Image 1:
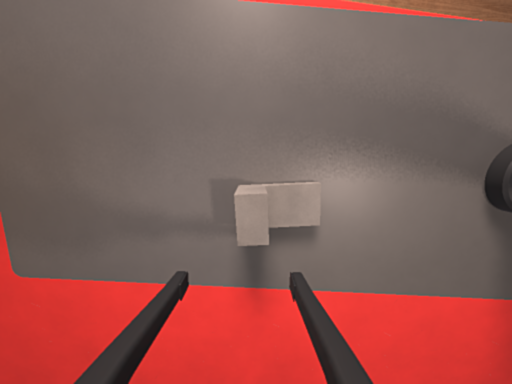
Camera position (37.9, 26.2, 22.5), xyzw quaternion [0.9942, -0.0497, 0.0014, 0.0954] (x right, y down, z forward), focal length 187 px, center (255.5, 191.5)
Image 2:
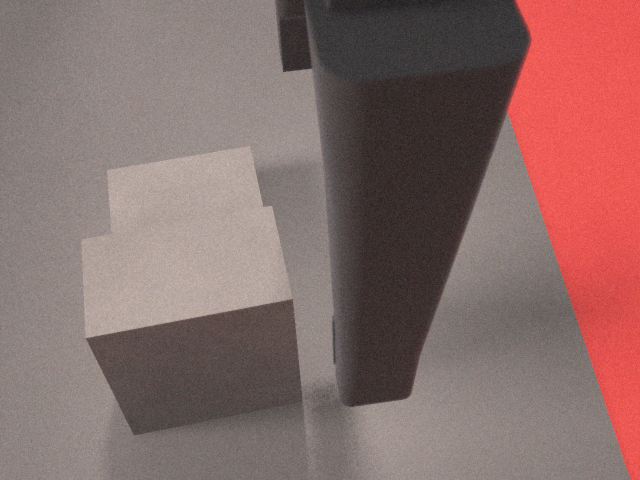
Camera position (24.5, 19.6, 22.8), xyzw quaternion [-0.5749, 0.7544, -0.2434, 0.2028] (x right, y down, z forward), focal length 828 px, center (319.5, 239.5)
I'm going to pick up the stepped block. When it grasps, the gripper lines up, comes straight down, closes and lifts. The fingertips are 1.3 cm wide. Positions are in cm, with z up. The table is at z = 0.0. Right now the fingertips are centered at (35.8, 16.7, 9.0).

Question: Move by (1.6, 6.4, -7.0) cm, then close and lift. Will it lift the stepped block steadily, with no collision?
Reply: Yes

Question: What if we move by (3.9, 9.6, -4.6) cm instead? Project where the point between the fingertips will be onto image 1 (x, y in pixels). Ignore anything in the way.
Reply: (272, 154)

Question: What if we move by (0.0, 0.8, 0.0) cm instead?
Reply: (238, 270)
